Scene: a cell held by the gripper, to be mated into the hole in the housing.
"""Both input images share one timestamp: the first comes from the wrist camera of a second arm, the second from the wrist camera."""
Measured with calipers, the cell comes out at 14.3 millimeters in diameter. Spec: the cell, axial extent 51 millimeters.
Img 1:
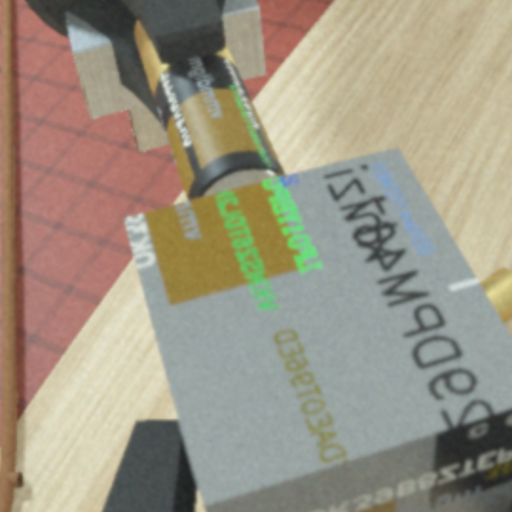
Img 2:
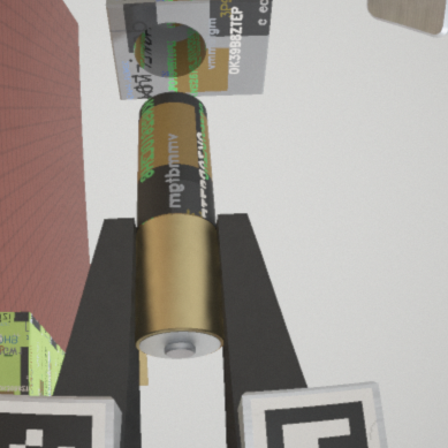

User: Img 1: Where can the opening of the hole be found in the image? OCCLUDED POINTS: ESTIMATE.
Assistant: (287,316)
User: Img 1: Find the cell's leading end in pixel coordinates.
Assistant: (243,206)
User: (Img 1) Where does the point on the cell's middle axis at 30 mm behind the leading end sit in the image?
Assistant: (197,87)
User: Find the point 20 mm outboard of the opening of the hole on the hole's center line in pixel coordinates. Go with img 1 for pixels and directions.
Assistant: (245,210)
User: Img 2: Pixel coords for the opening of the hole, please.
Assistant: (170,51)
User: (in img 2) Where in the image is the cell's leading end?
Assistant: (172,114)
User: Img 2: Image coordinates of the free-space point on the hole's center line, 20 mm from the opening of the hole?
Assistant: (171,112)
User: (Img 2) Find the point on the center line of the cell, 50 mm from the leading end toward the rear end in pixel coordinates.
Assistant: (179,346)
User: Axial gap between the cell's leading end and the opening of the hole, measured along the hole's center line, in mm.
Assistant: 20.7 mm
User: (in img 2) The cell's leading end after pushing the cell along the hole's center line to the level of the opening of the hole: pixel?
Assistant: (170,51)
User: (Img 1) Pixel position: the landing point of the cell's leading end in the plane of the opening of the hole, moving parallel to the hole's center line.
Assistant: (287,315)
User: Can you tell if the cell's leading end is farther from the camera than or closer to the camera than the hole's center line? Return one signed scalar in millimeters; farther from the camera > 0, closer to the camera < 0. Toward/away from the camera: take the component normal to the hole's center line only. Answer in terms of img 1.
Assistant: -0.2
